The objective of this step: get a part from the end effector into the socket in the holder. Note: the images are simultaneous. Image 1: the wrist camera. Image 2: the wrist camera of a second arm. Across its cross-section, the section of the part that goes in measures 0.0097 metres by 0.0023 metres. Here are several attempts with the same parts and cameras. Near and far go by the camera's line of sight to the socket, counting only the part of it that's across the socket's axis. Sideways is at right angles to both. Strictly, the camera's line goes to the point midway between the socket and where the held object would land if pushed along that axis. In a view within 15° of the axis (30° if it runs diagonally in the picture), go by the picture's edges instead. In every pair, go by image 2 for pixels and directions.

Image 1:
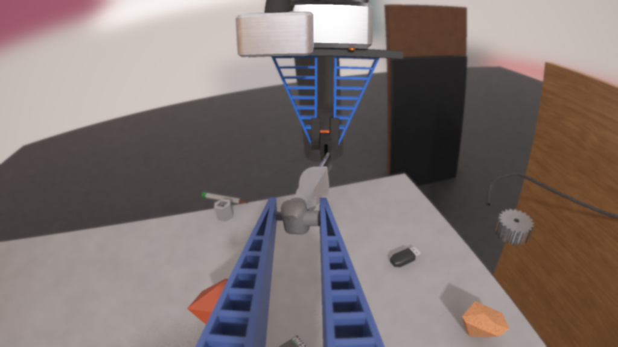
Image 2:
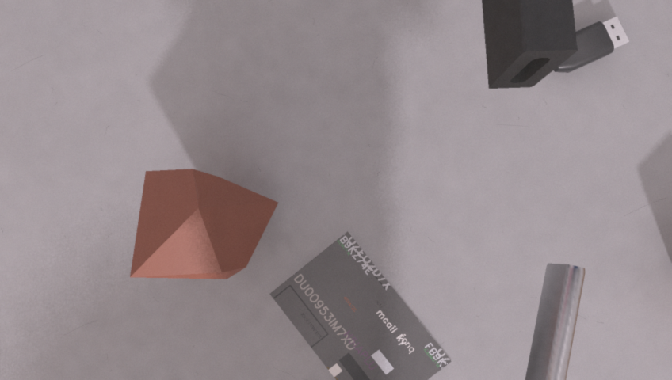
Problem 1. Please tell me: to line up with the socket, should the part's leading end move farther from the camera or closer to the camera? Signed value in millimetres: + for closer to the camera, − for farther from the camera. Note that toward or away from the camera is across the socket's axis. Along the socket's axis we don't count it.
-3.6
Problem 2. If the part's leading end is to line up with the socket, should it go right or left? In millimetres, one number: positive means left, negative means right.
2.4
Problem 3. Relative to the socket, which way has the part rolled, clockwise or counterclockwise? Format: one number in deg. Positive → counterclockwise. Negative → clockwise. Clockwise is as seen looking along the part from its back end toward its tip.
8
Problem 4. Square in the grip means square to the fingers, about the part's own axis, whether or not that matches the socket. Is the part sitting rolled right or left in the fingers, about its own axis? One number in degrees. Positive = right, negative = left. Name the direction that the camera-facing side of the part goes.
-8
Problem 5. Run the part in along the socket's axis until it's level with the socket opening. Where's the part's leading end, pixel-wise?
[545, 59]
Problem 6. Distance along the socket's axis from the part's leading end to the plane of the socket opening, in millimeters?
28.5 mm

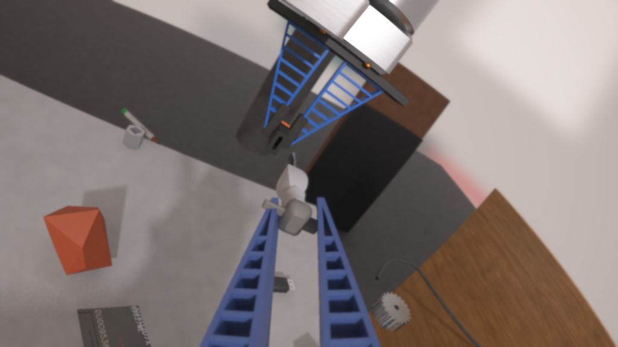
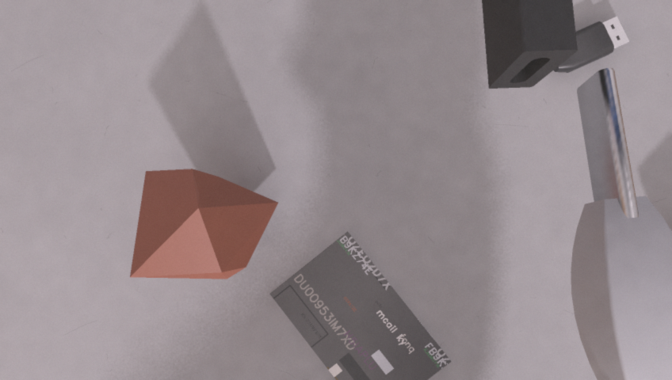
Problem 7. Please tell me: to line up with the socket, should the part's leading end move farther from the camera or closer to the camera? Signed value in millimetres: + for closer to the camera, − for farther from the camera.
9.0
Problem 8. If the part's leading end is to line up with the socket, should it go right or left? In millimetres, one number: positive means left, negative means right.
8.8
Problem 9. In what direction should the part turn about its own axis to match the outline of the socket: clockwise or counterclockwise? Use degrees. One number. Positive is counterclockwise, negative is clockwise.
-6
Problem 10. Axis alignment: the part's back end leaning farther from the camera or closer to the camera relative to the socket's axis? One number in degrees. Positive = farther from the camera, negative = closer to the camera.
0
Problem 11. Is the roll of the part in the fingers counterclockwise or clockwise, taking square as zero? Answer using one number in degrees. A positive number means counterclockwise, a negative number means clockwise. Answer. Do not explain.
-30
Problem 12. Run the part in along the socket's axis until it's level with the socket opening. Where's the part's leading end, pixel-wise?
[594, 77]
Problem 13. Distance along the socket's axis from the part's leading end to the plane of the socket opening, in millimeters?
0.3 mm

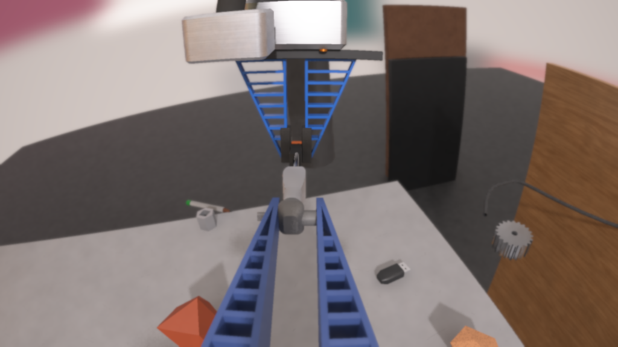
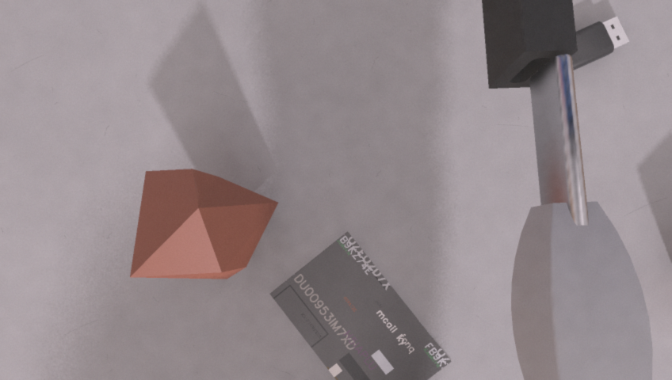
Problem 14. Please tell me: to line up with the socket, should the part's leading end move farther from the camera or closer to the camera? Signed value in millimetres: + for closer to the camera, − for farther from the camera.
-3.3
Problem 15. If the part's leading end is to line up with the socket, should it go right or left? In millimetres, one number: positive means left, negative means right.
2.7
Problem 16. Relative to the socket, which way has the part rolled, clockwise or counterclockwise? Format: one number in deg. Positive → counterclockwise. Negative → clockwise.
0
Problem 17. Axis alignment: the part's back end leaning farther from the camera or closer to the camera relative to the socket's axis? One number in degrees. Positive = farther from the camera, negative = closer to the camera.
0
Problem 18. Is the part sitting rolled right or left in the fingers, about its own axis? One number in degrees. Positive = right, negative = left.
0
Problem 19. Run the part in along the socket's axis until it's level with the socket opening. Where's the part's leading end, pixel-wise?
[548, 60]
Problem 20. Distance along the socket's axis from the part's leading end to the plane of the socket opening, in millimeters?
1.1 mm
